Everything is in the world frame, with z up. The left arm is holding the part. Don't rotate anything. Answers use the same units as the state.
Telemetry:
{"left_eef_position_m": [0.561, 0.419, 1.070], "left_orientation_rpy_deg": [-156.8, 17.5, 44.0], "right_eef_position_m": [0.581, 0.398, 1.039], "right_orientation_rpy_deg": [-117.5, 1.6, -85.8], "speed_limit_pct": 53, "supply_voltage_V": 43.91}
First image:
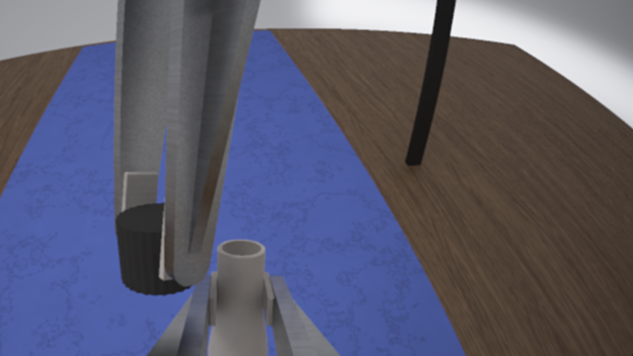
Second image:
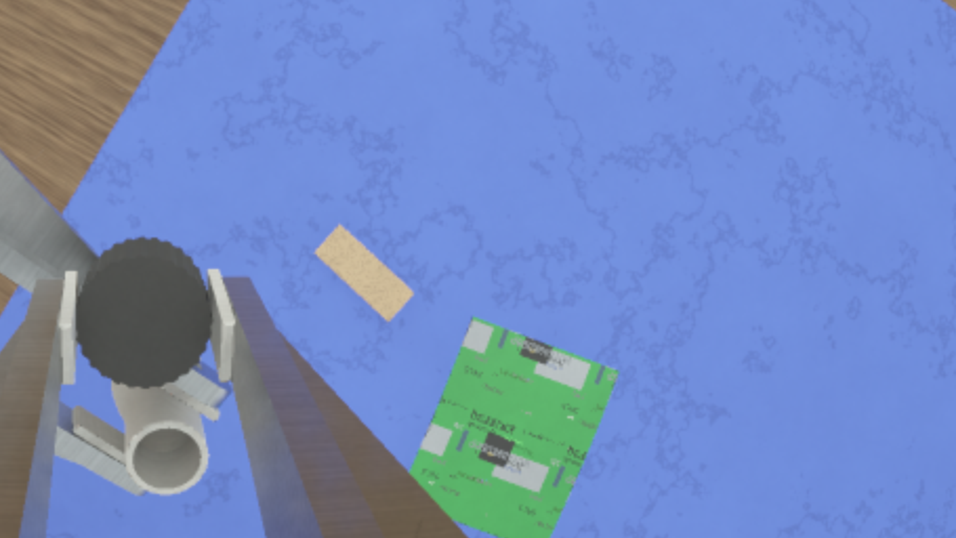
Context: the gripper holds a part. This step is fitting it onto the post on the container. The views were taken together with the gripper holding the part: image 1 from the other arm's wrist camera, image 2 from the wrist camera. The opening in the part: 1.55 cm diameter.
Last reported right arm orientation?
[-117.5, 1.6, -85.8]
